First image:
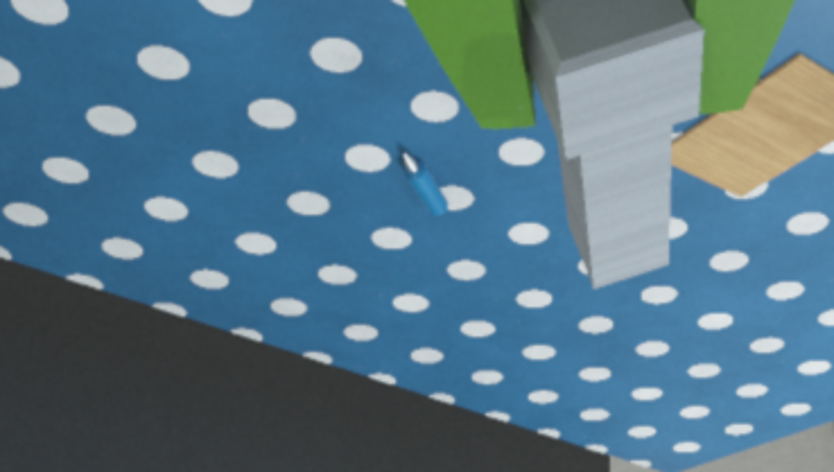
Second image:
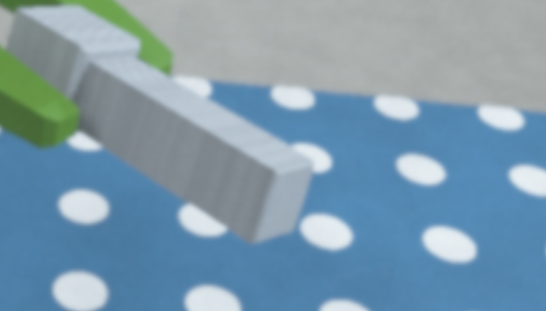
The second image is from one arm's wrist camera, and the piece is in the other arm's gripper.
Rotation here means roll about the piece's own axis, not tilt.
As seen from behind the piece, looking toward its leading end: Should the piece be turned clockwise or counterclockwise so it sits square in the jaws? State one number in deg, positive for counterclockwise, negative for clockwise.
-17
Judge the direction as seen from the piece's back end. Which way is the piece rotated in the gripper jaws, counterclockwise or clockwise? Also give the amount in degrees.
17 degrees counterclockwise
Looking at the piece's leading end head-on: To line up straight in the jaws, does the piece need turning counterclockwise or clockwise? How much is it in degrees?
17 degrees counterclockwise
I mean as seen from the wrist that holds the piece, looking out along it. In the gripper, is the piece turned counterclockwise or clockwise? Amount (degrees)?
17 degrees counterclockwise
